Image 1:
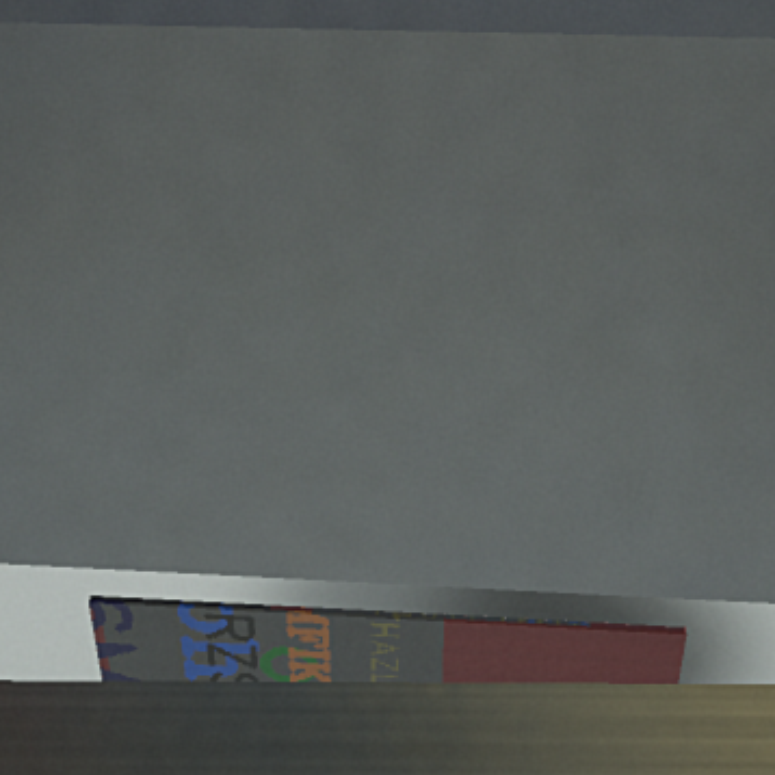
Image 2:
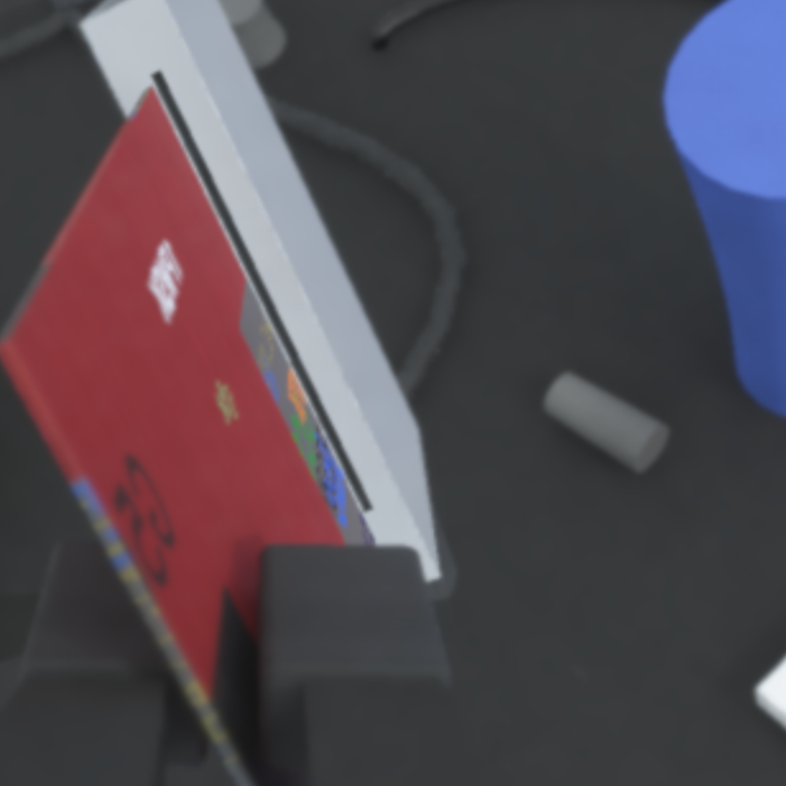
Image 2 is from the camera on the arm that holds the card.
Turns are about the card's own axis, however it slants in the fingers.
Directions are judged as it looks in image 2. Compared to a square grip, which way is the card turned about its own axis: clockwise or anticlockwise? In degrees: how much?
Anticlockwise, 27°
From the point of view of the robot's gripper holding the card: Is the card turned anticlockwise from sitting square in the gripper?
Yes
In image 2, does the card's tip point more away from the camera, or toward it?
Away
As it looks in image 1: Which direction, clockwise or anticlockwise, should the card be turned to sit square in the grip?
Anticlockwise
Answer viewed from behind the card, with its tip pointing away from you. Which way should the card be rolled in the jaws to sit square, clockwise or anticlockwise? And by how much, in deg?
Clockwise, 27°
